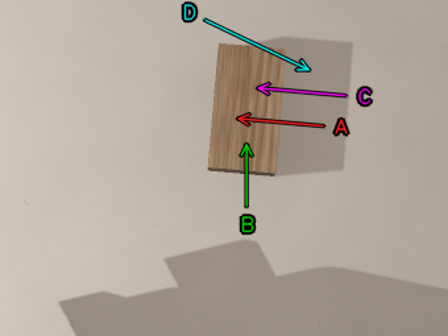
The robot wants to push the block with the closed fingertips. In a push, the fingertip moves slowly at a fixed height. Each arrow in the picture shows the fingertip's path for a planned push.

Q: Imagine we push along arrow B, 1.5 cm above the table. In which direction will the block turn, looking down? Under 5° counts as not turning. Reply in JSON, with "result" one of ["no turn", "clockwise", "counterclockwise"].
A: {"result": "no turn"}

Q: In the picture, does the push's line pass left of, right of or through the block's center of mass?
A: Through it

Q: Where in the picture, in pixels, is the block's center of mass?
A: (246, 110)

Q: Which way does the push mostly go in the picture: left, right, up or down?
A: up

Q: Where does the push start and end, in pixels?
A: From (246, 206) to (246, 144)
